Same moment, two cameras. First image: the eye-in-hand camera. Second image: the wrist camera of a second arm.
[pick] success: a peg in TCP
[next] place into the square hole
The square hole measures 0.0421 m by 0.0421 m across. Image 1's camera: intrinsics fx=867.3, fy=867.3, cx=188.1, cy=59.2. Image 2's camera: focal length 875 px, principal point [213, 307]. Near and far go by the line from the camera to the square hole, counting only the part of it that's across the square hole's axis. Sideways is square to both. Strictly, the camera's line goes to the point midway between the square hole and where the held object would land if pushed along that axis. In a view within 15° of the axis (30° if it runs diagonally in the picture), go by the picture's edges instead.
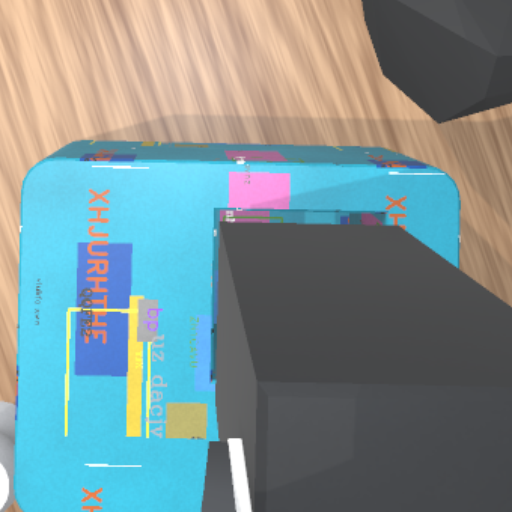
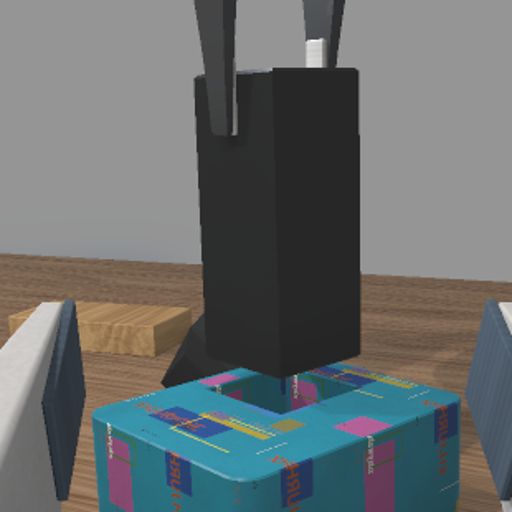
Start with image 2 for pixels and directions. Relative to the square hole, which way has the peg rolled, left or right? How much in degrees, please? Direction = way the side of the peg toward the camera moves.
0°
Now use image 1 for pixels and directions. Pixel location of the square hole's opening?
[299, 297]
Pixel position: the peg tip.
[306, 312]
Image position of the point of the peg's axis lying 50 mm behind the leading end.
[346, 391]
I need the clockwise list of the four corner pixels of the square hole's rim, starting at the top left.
[216, 210], [386, 214], [383, 385], [212, 381]
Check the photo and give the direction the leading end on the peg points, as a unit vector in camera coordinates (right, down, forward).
[-0.01, 0.01, 1.00]
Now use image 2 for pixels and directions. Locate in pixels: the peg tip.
[282, 357]
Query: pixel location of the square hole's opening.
[283, 387]
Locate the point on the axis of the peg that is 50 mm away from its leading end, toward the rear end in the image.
[279, 227]
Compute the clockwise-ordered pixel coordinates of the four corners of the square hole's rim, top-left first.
[206, 388], [285, 365], [361, 386], [280, 413]
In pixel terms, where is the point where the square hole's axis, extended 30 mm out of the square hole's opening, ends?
[281, 311]
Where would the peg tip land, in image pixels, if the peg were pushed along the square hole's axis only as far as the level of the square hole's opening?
[283, 387]
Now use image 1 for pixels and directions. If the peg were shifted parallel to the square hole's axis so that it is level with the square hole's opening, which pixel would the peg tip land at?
[299, 298]
